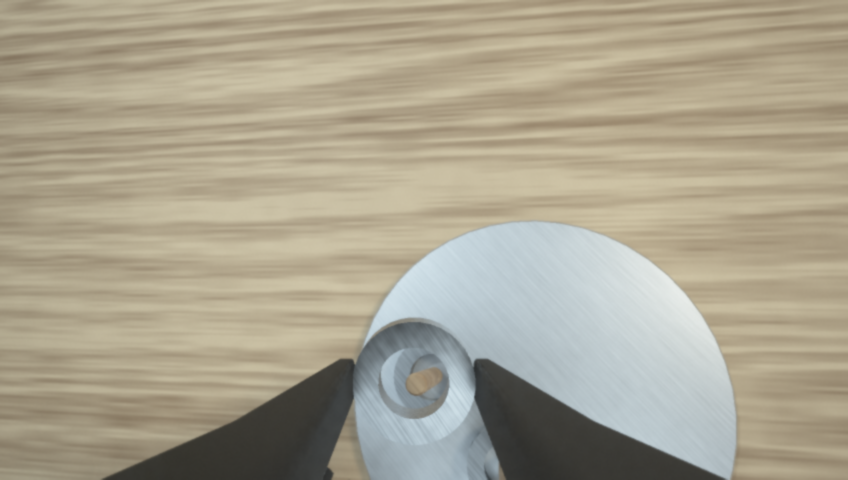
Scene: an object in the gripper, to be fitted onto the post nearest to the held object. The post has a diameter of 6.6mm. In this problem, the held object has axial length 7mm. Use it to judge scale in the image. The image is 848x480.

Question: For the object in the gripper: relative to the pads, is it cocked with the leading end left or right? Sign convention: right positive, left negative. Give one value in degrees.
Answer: 1
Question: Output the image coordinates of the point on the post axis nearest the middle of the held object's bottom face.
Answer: (400, 391)
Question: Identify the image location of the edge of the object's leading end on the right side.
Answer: (472, 373)
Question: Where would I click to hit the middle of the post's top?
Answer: (416, 384)
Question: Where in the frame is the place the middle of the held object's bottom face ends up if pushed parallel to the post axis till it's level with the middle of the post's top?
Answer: (427, 370)
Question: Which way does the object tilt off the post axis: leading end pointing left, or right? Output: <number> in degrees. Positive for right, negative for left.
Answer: -8
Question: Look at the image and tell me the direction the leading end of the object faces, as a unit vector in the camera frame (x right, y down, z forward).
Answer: [0.02, 0.00, 1.00]
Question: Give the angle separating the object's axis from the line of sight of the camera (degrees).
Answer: 15°
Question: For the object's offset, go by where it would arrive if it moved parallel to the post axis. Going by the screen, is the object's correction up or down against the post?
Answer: The correction is down on the screen.
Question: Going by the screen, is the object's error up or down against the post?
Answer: The error is up on the screen.
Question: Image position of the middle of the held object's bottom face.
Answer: (414, 374)
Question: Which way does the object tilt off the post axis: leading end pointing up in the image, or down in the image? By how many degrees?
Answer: Up, 12°
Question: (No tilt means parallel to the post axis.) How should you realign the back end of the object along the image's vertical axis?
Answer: Tilt it up
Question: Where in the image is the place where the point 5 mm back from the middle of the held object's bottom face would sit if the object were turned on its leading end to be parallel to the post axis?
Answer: (411, 376)
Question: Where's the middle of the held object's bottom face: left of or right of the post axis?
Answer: Right
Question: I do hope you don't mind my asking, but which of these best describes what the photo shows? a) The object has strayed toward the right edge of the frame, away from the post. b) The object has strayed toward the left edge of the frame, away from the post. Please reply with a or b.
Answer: a
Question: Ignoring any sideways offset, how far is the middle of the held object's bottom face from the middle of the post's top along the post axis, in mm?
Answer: Unclear when looking along the axis: probably 13 to 29 mm. A look from the side would help.
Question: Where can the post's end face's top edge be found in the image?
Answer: (415, 375)
